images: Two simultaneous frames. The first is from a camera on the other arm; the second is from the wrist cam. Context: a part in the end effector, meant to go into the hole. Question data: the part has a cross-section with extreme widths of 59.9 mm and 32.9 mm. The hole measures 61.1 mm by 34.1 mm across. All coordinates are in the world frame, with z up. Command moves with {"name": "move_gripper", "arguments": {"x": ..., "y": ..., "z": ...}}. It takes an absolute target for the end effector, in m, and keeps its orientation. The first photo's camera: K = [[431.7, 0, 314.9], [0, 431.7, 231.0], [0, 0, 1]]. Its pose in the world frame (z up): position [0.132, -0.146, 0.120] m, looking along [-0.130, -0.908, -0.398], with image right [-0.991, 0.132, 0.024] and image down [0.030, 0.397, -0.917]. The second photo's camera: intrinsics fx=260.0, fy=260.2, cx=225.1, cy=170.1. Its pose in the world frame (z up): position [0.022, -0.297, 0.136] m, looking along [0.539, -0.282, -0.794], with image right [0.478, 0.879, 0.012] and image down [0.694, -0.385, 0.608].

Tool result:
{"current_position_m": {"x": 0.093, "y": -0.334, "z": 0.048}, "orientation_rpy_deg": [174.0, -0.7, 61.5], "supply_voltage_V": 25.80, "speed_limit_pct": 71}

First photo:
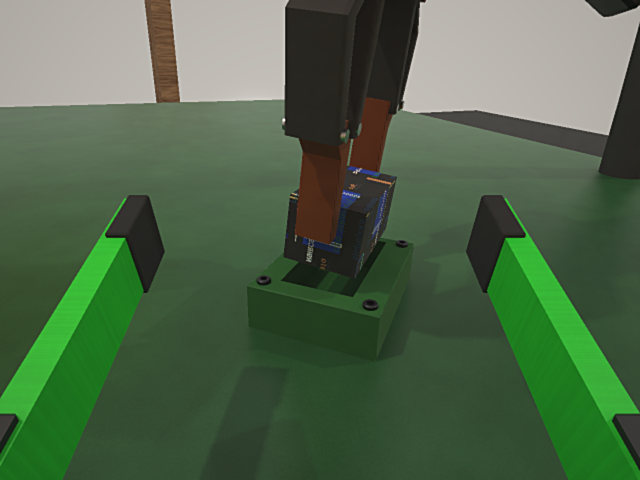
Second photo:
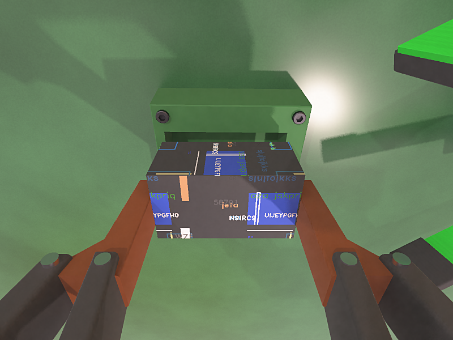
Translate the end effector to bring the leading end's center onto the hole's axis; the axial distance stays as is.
{"name": "move_gripper", "arguments": {"x": 0.093, "y": -0.334, "z": 0.048}}
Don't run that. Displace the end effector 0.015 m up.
{"name": "move_gripper", "arguments": {"x": 0.093, "y": -0.334, "z": 0.063}}
